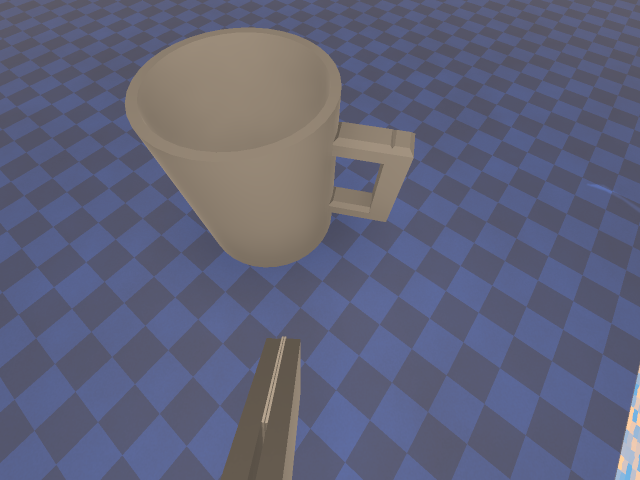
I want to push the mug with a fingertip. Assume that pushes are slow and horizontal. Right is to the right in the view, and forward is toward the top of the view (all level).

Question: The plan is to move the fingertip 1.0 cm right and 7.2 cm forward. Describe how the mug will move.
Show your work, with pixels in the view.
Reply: The push goes from [284, 362] to [315, 197].
In the view, it goes mostly up.
The center of mass is at [274, 175]. Projected to the push's height, it's at [276, 186].
The push's line passes right of the center of mass.
Pushing up, right of the center of mass, turns it counterclockwise.
Answer: It slides, and turns counterclockwise by about 25° (seen from above).

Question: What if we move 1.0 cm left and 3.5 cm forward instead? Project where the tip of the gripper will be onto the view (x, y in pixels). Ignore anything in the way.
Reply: [266, 270]

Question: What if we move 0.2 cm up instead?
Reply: [284, 362]
